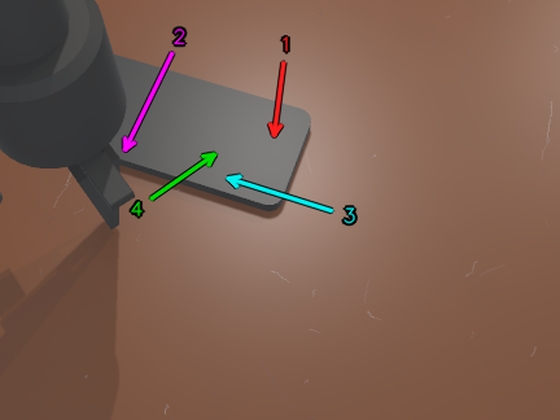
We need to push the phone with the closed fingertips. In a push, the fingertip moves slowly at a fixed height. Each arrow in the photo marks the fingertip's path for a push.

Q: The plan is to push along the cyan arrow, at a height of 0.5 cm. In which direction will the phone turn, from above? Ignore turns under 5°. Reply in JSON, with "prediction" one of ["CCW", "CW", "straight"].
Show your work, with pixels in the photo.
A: The push goes from (331, 210) to (228, 178).
In the photo, it goes mostly left.
The center of mass is at (186, 129).
The push's line passes below the center of mass.
Pushing left, below the center of mass, turns it clockwise.
Answer: {"prediction": "CW"}
